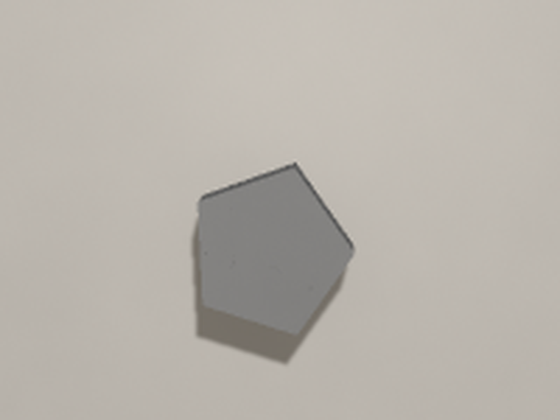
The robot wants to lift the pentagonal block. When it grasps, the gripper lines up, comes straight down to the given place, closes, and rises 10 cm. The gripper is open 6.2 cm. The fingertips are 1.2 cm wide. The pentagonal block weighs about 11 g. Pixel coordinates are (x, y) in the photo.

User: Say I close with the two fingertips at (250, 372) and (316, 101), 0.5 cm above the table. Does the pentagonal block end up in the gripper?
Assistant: Yes.
